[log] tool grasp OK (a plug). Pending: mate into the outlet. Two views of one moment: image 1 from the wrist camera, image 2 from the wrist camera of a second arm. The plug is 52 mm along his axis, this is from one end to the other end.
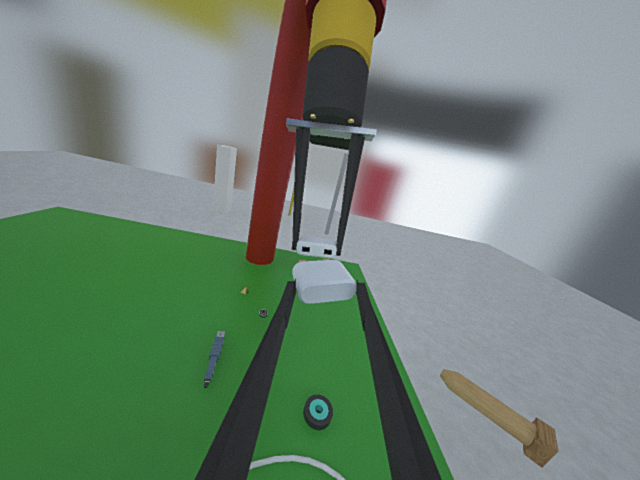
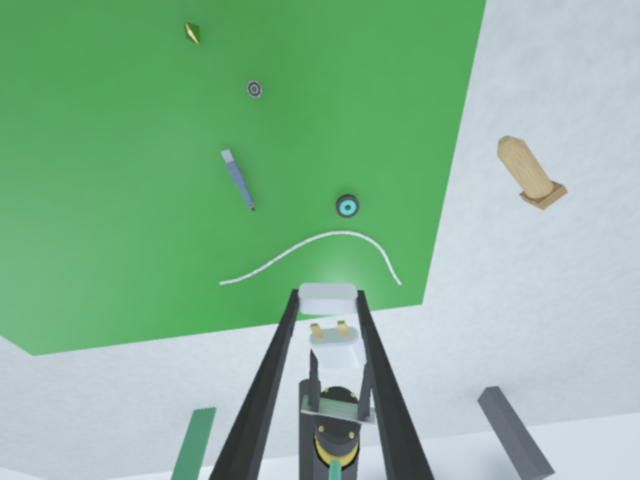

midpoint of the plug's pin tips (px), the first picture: (313, 261)
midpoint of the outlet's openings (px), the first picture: (316, 250)
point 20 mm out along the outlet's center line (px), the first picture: (315, 258)
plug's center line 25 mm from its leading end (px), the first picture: (320, 274)
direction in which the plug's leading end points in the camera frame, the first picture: [-0.24, -0.34, 0.91]
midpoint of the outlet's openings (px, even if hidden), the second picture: (328, 308)
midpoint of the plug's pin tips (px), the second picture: (327, 323)
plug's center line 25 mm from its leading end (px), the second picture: (335, 342)
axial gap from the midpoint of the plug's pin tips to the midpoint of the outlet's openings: 20.4 mm
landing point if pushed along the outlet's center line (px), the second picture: (326, 305)
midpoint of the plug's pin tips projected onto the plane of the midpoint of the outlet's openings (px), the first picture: (315, 252)
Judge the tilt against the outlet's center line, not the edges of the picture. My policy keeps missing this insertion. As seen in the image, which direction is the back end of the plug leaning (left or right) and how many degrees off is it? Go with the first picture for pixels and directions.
Right, 16.2 degrees
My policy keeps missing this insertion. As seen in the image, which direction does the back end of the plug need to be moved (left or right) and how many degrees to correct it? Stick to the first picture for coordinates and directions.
Left, 16.2 degrees
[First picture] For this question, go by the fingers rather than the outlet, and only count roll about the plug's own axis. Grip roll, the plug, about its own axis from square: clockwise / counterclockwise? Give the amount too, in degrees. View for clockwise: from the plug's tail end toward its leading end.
3.2° clockwise
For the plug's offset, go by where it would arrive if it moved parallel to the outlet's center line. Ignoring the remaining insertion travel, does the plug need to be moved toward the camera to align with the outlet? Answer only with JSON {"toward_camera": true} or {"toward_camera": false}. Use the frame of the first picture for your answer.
{"toward_camera": true}
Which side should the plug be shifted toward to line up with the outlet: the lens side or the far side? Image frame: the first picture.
the lens side
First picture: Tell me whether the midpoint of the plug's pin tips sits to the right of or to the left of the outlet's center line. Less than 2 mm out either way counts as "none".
none
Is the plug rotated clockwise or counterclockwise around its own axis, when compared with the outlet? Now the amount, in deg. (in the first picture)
3.8° counterclockwise
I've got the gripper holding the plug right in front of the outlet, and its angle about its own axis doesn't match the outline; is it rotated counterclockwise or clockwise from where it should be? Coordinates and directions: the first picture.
It's rotated 3.8° counterclockwise from where it should be.
